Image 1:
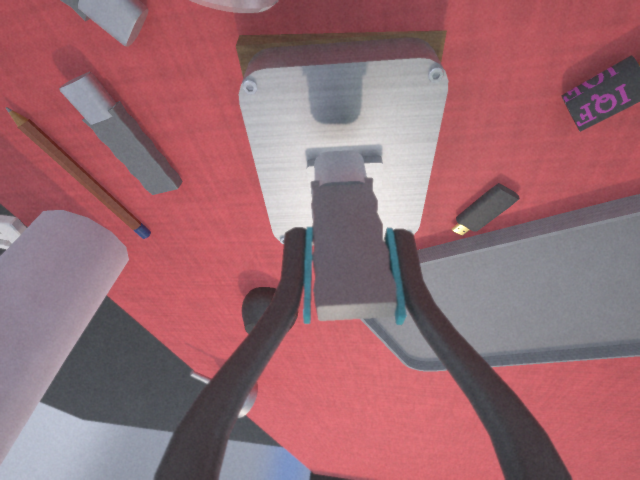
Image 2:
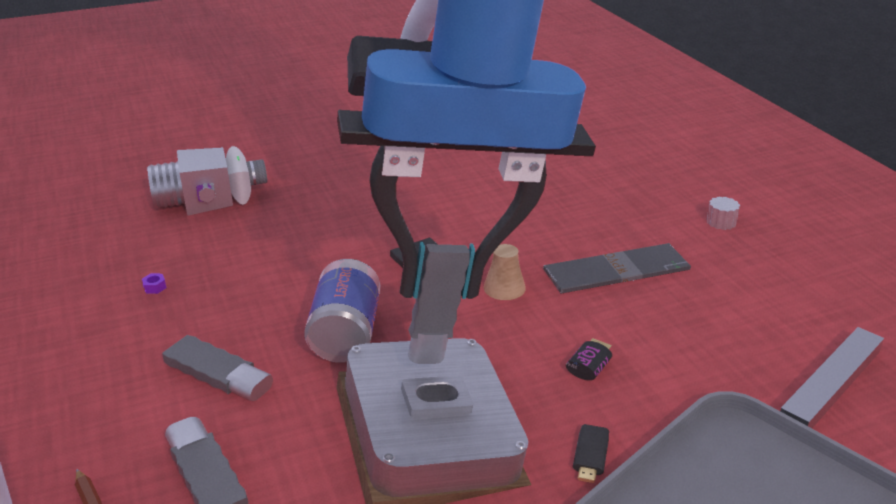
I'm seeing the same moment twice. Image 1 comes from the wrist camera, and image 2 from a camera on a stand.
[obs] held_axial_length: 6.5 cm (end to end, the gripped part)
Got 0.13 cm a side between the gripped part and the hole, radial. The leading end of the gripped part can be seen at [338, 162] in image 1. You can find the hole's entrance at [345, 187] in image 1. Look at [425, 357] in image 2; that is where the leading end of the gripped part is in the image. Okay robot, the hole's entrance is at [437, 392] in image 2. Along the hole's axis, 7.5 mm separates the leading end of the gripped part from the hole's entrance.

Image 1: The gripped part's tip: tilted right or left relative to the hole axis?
left
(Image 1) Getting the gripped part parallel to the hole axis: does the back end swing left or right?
left
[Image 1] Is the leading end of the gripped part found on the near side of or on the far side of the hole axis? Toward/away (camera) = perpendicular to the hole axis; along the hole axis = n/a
near side
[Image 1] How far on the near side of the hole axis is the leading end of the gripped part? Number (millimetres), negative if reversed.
18.3
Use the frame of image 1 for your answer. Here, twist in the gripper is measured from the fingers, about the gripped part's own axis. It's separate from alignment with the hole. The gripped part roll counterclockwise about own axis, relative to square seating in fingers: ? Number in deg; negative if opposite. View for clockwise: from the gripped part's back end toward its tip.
4
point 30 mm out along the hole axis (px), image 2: [445, 343]
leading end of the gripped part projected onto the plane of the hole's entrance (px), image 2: [423, 369]
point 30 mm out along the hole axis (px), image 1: [348, 238]
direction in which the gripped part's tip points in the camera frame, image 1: [-0.04, -0.76, 0.65]
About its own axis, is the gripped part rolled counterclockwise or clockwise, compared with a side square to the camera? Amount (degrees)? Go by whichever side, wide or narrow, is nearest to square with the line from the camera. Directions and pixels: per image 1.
clockwise, 5 degrees
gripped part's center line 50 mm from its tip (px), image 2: [442, 274]
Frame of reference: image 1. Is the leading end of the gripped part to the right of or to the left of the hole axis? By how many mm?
left, 2.1 mm
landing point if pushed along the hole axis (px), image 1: [338, 151]
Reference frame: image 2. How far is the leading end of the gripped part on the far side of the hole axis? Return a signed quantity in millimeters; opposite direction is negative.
16.3
